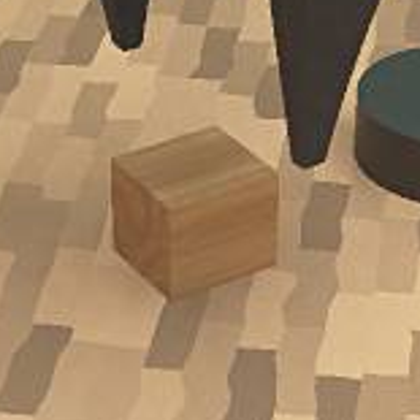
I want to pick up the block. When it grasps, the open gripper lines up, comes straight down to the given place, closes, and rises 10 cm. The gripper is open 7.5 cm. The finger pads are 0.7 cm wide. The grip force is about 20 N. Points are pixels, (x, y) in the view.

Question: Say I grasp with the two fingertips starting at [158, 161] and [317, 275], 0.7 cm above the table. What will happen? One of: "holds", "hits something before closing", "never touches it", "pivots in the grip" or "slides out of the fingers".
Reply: holds
